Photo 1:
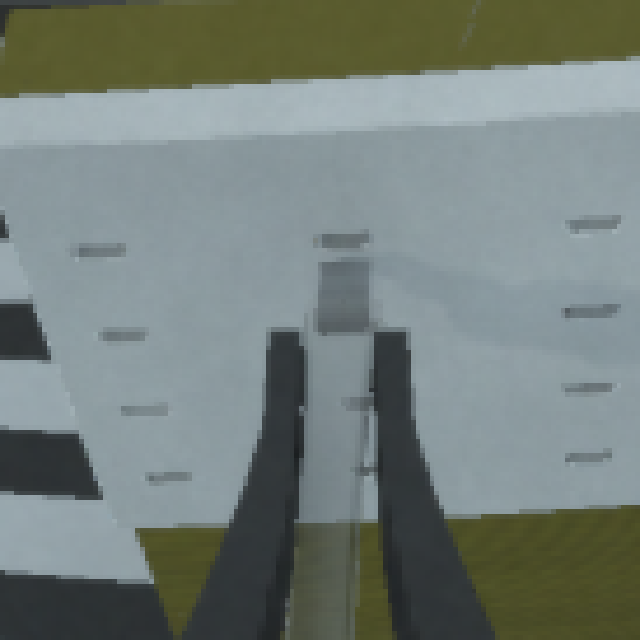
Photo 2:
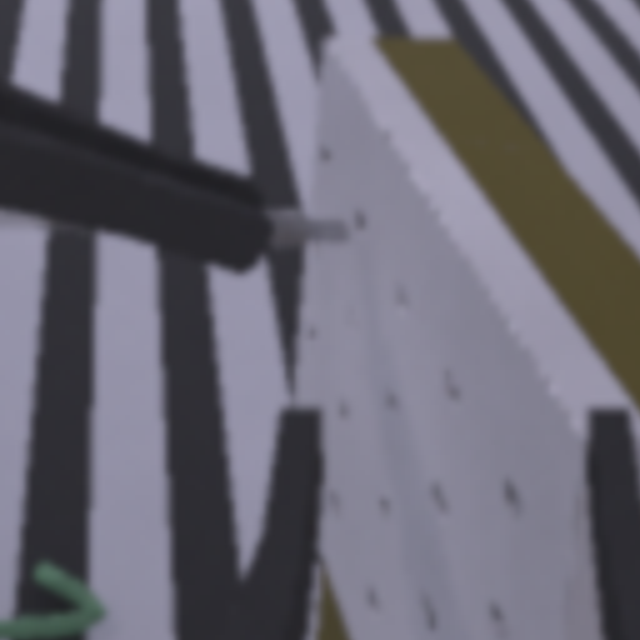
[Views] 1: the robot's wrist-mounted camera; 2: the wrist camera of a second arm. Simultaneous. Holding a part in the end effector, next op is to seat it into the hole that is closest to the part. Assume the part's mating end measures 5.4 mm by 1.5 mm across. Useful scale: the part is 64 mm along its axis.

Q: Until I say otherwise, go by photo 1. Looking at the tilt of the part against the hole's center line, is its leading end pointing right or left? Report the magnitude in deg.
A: right, 3°
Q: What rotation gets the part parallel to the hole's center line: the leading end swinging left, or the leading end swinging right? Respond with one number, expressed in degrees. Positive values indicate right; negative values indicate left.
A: -3
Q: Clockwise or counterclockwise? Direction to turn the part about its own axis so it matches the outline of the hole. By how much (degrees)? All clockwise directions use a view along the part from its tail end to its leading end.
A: Can't tell exactly from this view: somewhere between 18° clockwise and 15° counterclockwise. I'd look again from closer, or from another side.
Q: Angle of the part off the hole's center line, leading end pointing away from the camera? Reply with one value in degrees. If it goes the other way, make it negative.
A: 3
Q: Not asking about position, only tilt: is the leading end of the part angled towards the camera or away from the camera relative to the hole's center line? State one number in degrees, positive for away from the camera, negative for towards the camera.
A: 3
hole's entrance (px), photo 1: x=343, y=241
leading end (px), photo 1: x=347, y=264
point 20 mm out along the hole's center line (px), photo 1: x=341, y=397
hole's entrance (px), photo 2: x=360, y=221
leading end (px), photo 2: x=346, y=232
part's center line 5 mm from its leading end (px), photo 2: x=310, y=230
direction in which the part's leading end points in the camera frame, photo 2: [0.97, 0.09, 0.23]
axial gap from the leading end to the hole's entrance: 2 mm
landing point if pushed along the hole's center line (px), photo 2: x=359, y=232
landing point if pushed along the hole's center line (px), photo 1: x=347, y=250
